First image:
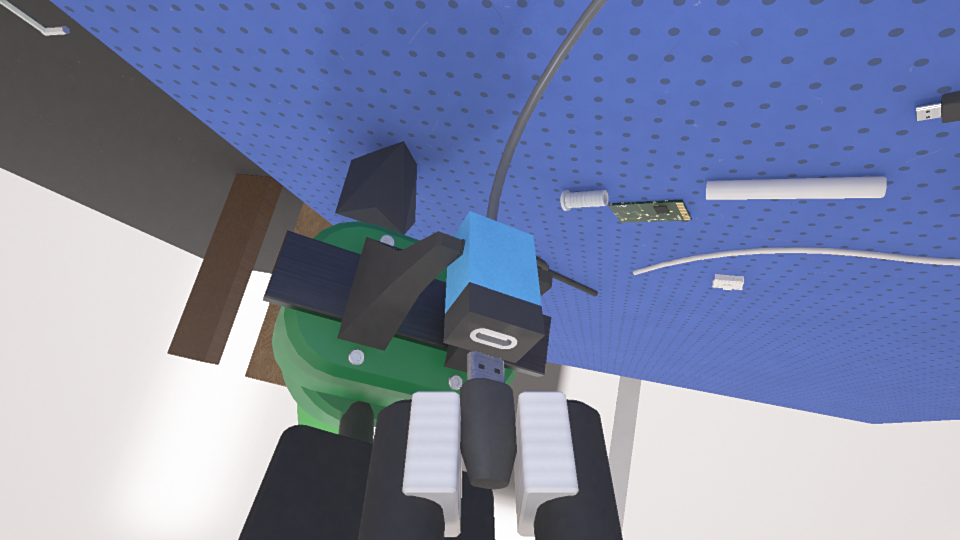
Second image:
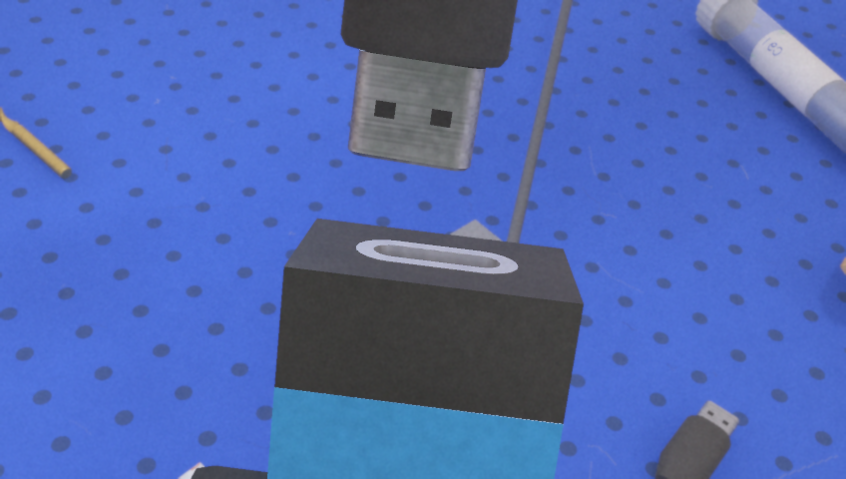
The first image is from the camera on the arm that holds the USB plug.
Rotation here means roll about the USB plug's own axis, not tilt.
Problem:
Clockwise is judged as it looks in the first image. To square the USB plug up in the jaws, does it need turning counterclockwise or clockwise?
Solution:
Counterclockwise
